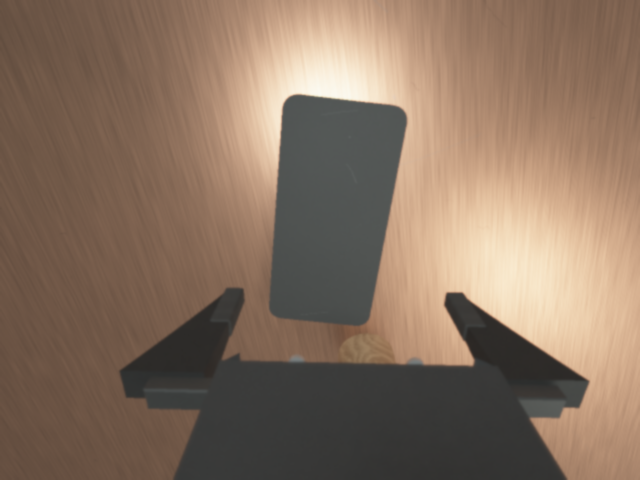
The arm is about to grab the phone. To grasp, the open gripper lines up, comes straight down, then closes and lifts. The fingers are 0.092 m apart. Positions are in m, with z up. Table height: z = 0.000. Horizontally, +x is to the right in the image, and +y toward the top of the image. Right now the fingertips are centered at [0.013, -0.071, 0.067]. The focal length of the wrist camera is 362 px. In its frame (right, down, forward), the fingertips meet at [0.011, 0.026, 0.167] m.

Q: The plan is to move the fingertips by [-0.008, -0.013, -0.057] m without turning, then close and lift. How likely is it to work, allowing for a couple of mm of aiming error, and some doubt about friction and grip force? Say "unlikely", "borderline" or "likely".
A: unlikely

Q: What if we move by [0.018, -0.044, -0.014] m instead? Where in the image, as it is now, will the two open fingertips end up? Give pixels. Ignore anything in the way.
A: [288, 350] and [458, 354]

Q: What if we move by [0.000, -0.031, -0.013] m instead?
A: [253, 332] and [428, 336]

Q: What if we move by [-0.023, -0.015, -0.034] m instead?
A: [218, 285] and [381, 288]
